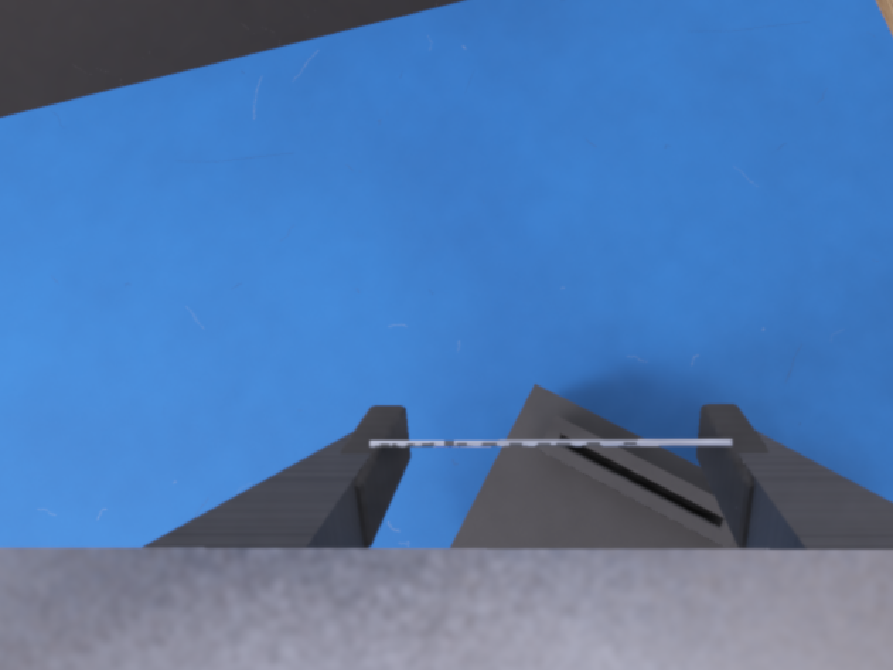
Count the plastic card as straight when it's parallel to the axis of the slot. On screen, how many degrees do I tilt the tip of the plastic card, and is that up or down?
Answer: 2.3°, down
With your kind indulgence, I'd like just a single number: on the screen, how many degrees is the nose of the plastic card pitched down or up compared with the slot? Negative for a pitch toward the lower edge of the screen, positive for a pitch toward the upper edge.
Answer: +2.3°
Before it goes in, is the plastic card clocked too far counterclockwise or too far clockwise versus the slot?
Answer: counterclockwise
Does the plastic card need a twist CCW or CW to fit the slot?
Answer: It needs a 27.3° twist CW.
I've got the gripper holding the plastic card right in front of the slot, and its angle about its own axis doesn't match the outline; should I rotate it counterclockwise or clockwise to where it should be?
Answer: Rotate it 27.3° clockwise.
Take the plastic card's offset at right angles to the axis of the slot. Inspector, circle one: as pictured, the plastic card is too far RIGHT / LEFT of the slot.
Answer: Left
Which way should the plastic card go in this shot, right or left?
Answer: It should go right.
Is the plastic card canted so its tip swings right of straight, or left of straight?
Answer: Right
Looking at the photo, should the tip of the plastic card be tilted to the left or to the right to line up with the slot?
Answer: To the left.
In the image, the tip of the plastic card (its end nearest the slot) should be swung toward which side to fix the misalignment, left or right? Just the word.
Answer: left
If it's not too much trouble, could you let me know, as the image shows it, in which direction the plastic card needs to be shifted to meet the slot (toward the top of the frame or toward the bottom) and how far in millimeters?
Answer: Toward the bottom of the frame, 10.5 mm
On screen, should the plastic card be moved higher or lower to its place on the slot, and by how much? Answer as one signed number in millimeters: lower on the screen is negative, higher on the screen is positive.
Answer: -10.5 mm
